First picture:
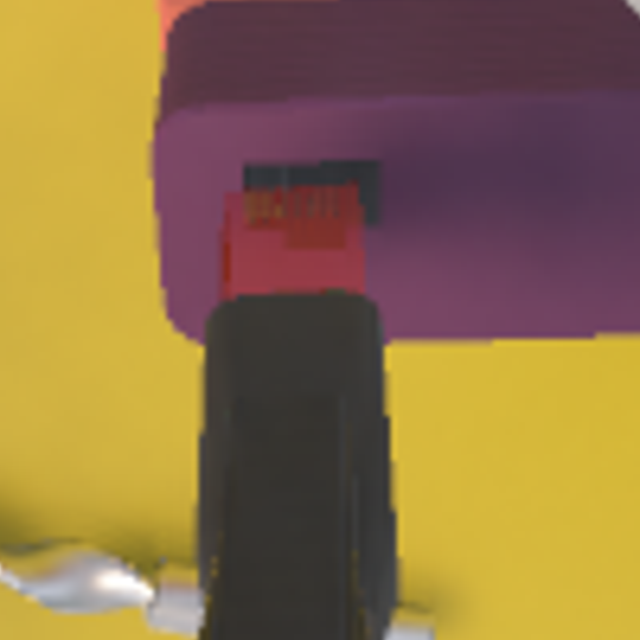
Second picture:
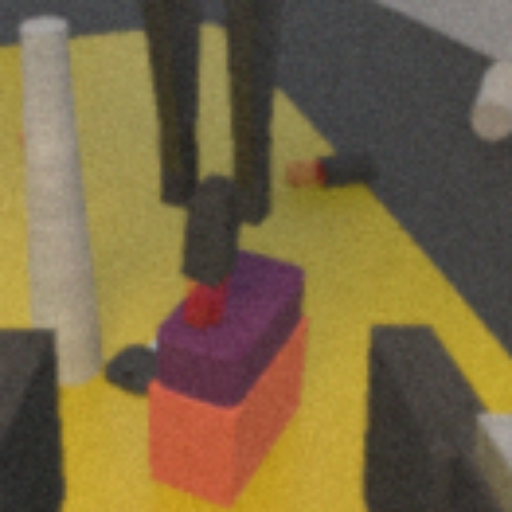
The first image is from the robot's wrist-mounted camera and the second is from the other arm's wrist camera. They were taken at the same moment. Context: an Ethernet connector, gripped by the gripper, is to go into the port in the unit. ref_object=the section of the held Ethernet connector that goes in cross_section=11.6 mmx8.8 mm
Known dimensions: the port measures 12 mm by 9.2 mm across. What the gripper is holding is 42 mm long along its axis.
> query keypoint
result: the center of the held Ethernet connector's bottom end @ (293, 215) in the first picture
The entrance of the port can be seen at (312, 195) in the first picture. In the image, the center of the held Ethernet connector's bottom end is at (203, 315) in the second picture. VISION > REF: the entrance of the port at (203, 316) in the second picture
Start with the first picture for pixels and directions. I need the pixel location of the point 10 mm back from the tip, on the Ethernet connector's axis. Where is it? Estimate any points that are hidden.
(294, 299)

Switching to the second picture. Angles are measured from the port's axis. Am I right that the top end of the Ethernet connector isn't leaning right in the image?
No

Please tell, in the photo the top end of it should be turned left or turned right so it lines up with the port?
left

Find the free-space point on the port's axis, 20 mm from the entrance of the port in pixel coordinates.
(204, 256)

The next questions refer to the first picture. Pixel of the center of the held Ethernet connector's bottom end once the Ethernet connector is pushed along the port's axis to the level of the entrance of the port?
(293, 202)

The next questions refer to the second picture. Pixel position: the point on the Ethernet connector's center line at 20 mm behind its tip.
(210, 255)

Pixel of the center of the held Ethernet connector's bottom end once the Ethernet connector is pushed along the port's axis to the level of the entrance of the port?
(202, 320)

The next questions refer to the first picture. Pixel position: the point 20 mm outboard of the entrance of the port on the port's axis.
(311, 356)

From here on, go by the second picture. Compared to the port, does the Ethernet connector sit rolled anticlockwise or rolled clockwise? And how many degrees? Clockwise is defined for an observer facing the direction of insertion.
anticlockwise, 1°

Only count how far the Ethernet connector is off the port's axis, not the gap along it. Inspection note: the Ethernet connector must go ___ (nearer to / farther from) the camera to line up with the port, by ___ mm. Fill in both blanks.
Farther from, 2 mm

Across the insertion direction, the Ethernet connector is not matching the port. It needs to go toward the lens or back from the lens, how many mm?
Back from the lens, 2 mm.

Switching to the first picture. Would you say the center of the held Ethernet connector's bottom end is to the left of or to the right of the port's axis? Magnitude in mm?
left, 2 mm

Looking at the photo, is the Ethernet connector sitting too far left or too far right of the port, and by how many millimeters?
Too far left, 2 mm
